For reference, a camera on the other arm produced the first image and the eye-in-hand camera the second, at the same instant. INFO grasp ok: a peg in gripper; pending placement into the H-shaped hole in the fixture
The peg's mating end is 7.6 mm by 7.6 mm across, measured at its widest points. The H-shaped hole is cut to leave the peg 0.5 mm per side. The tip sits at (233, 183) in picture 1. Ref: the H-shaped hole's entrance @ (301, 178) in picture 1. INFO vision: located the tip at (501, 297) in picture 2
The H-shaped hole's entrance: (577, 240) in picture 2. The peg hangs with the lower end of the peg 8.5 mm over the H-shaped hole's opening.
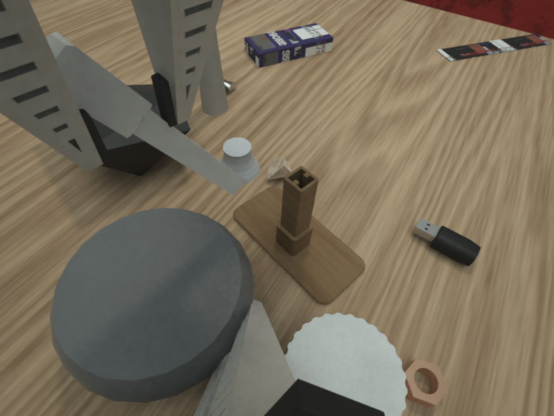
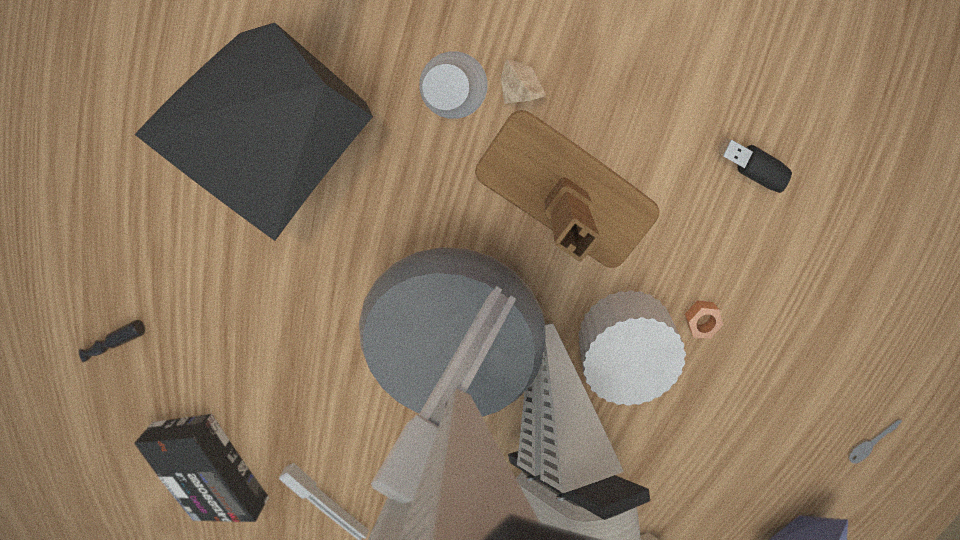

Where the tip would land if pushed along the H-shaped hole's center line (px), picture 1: (235, 196)

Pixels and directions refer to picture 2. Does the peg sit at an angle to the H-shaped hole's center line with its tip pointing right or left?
Right

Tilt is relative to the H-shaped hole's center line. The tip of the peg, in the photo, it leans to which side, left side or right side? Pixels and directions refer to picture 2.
right

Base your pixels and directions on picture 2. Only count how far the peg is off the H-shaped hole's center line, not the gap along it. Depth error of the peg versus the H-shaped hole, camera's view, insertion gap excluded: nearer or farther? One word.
farther

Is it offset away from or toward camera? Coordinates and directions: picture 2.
Away
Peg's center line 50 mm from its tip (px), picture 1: (136, 117)

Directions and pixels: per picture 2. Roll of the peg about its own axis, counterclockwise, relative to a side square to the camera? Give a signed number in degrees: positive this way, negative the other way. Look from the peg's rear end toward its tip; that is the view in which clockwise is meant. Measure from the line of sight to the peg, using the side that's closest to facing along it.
-7.7
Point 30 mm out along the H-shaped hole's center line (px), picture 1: (308, 124)
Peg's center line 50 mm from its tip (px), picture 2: (431, 423)
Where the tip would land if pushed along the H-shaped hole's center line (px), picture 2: (503, 286)
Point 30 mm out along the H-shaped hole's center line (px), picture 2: (586, 276)

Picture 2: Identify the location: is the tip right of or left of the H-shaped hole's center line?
Left

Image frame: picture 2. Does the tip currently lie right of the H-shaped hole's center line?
No

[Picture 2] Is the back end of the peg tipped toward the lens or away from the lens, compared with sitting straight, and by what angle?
Away from the lens, 23.3°

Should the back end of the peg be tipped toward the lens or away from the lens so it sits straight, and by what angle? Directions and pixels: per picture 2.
Toward the lens, 23.3°
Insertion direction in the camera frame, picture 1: [-0.03, 0.60, 0.80]
